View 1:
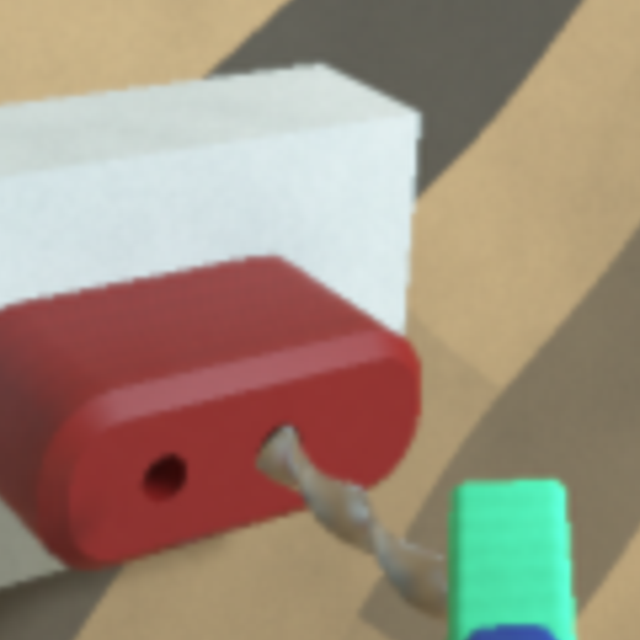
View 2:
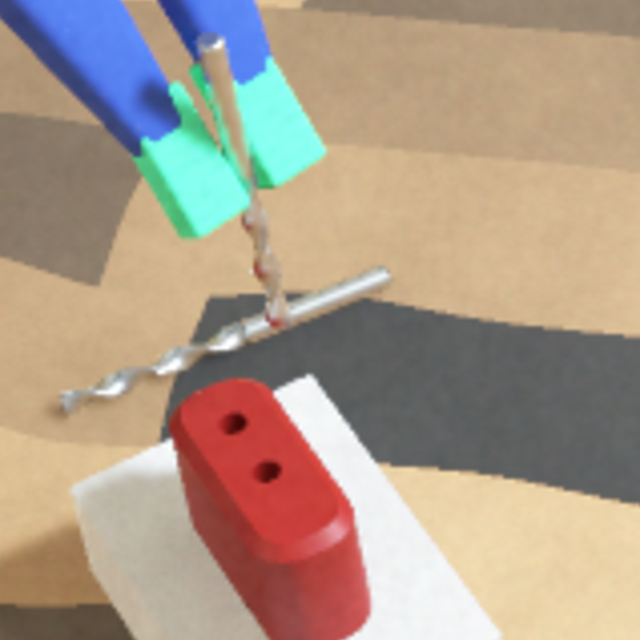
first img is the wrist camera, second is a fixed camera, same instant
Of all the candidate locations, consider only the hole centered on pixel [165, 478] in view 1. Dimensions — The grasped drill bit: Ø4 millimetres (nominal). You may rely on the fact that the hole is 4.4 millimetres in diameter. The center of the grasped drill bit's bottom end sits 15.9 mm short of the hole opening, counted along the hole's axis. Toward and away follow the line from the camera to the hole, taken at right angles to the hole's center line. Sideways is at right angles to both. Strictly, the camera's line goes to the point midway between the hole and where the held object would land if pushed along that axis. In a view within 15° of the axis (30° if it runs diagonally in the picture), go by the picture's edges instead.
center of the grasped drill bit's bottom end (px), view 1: (274, 448)
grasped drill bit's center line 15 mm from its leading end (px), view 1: (382, 542)
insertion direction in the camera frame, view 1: [-0.58, -0.20, 0.79]
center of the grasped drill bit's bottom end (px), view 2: (279, 323)
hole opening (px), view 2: (232, 423)
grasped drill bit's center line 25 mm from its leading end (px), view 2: (250, 204)
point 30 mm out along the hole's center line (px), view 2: (200, 281)
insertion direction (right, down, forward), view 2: [0.07, 0.75, 0.65]
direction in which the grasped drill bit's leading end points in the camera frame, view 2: [0.09, 0.74, 0.67]
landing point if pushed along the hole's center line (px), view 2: (295, 398)
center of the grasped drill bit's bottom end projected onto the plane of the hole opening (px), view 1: (177, 368)
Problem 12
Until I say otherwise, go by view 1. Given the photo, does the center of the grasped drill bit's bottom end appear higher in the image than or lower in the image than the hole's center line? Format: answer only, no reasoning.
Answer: higher
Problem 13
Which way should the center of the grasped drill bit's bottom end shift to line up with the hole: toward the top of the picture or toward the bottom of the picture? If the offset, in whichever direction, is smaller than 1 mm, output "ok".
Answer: down
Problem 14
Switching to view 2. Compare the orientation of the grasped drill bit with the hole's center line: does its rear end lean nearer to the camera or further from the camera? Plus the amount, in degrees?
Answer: 0.9 degrees nearer
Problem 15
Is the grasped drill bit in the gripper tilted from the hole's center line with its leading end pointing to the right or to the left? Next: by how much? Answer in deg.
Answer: 1.5 degrees right
